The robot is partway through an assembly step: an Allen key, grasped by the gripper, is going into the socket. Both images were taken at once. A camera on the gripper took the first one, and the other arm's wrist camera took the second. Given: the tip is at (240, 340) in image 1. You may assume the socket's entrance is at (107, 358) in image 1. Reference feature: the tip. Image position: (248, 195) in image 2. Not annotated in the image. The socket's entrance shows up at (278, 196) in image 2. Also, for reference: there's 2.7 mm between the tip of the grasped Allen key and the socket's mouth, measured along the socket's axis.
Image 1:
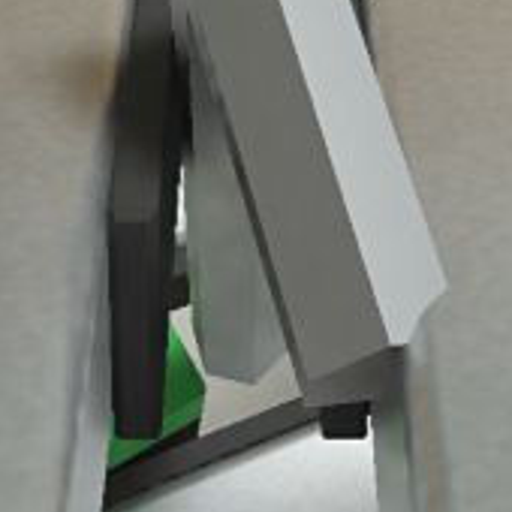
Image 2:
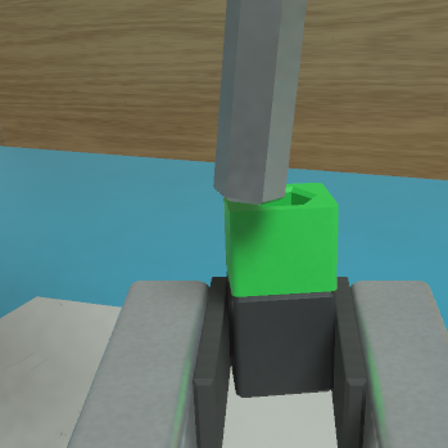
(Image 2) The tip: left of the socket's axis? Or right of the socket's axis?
Left
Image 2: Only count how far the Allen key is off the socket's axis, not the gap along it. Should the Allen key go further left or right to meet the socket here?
right
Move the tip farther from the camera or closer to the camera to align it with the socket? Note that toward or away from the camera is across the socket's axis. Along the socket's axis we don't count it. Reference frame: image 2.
Farther
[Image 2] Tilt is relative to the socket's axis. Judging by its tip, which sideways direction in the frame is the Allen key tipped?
Left
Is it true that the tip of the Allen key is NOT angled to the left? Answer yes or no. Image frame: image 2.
no
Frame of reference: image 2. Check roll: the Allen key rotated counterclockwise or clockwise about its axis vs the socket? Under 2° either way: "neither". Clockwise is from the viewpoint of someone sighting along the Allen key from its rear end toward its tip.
Clockwise
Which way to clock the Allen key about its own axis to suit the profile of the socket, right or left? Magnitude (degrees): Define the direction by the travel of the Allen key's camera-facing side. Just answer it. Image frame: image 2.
Right, 14.7°
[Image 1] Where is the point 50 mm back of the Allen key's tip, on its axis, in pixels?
(243, 46)
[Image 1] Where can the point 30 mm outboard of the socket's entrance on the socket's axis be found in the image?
(96, 265)
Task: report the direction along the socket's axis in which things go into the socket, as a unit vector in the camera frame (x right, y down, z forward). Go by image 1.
[-0.09, 0.36, 0.93]
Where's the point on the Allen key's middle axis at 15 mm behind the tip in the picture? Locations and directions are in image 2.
(262, 45)
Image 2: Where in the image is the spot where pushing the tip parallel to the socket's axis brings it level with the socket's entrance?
(249, 220)
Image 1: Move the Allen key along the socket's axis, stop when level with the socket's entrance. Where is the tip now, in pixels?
(238, 347)
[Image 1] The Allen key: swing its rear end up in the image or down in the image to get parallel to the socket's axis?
Down
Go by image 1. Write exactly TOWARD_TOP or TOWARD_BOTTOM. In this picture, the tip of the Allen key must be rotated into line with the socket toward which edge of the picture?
TOWARD_TOP
